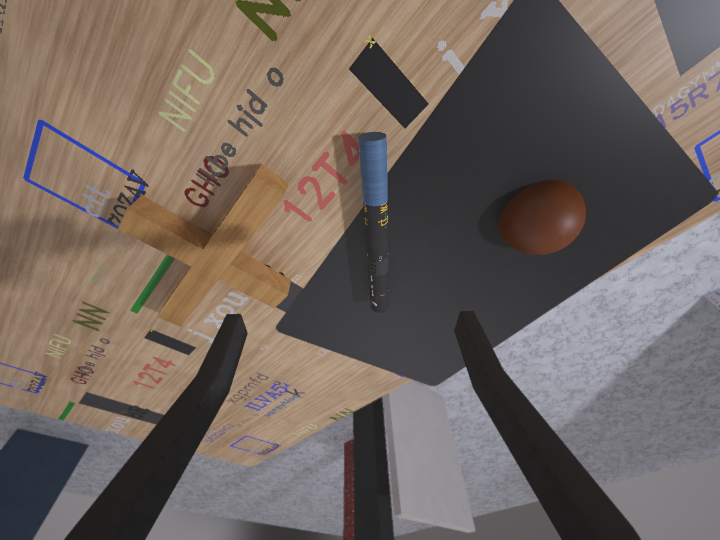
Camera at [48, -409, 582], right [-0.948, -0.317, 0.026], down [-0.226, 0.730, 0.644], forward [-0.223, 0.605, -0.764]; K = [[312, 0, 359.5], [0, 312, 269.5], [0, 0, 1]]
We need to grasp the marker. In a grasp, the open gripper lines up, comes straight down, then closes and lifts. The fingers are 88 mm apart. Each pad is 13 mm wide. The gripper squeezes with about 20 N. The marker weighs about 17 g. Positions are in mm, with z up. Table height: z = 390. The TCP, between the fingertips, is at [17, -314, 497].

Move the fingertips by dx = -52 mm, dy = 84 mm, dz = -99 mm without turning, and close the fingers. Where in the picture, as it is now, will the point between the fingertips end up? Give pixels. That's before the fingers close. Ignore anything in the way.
[379, 306]

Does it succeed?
Yes.

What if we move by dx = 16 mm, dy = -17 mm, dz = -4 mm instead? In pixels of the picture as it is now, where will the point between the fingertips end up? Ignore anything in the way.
[325, 278]

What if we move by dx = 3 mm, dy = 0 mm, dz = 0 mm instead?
[344, 321]
